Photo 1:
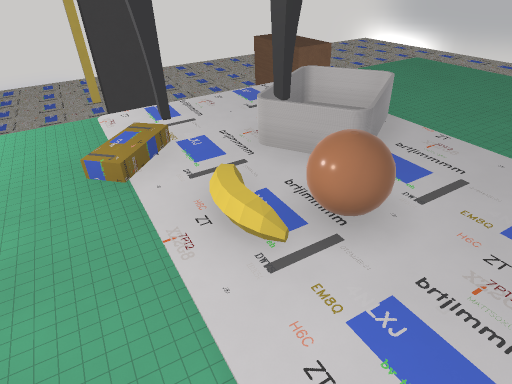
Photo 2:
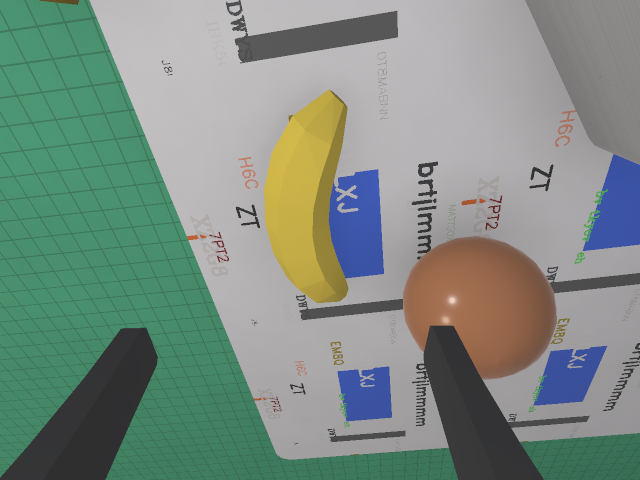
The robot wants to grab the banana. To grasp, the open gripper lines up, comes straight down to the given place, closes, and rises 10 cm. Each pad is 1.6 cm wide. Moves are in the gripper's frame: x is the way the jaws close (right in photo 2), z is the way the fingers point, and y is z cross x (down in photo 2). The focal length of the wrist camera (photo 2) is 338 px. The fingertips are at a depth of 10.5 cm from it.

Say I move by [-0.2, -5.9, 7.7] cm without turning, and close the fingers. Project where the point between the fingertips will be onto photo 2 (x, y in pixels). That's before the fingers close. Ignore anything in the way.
[290, 97]

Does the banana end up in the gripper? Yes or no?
No

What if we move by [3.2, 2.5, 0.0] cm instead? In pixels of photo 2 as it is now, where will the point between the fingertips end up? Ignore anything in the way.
[383, 390]

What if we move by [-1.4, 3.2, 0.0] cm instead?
[256, 403]
